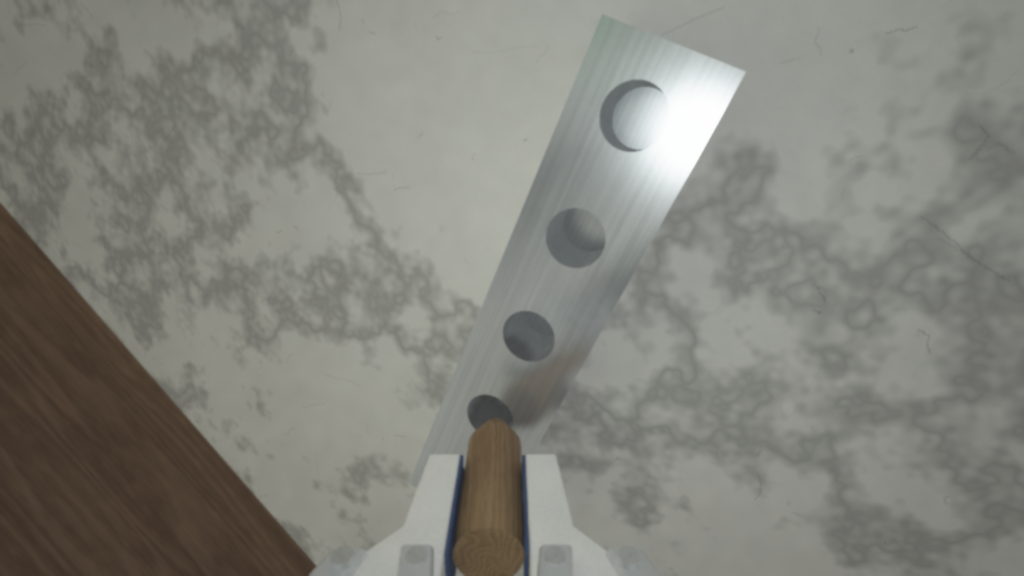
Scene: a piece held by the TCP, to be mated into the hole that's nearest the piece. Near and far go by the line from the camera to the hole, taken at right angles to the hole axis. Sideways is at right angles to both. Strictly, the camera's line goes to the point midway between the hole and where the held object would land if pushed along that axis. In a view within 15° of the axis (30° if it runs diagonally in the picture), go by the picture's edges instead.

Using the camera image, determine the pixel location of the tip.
(495, 427)
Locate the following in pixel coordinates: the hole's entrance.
(489, 416)
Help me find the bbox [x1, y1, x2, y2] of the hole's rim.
[467, 394, 513, 438]
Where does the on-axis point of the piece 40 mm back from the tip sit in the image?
(490, 522)
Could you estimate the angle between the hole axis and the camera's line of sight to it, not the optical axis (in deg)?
40.1°
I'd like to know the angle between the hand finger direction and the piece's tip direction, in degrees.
0.0°
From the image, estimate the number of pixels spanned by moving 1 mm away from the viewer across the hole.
2.3
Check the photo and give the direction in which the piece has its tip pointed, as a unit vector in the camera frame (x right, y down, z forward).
[0.00, -0.31, 0.95]
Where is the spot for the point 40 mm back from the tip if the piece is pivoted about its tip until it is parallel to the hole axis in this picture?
(436, 515)
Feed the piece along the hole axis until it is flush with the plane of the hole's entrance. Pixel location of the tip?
(498, 422)
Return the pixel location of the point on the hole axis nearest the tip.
(486, 421)
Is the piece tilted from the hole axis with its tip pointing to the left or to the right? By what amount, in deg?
Left, 17.4°
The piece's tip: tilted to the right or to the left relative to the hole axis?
Left
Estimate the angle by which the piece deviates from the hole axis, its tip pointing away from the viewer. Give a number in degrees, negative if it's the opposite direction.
10.7
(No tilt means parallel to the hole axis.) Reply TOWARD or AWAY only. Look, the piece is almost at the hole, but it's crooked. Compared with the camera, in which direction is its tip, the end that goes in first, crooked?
AWAY
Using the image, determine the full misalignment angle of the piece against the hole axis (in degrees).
20.3°
